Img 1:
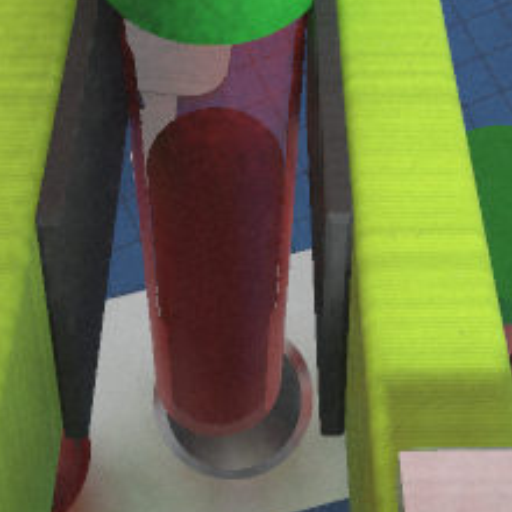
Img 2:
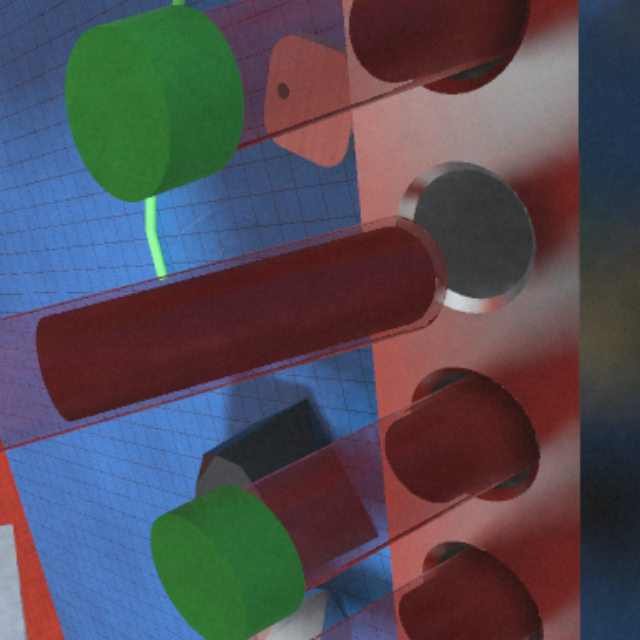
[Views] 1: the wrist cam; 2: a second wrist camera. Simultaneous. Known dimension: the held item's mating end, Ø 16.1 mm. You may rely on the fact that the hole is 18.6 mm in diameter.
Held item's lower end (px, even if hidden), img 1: (218, 378)
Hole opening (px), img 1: (233, 396)
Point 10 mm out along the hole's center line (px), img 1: (232, 378)
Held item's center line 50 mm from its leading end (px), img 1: (215, 174)
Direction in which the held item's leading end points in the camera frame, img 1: [-0.03, 0.62, 0.79]
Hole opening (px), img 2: (461, 238)
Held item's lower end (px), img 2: (408, 272)
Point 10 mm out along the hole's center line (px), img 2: (409, 261)
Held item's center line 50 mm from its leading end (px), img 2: (70, 365)
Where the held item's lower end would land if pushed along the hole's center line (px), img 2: (459, 249)
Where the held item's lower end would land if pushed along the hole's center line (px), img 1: (220, 396)
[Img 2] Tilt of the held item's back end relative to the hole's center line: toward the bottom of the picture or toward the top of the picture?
Up
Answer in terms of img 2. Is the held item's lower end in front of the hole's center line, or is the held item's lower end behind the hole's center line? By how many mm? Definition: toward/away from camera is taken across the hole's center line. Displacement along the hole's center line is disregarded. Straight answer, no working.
Behind, 1 mm
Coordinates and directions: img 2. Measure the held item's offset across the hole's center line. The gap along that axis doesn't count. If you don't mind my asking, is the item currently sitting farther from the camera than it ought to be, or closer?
farther
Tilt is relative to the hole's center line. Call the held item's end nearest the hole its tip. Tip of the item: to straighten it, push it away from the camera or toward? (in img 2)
Away
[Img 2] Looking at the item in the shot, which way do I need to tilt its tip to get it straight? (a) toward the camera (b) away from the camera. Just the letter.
b
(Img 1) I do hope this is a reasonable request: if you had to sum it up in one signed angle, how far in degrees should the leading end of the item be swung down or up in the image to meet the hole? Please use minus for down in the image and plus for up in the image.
+10°
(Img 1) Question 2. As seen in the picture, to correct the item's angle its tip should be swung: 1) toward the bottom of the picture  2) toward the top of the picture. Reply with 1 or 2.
2
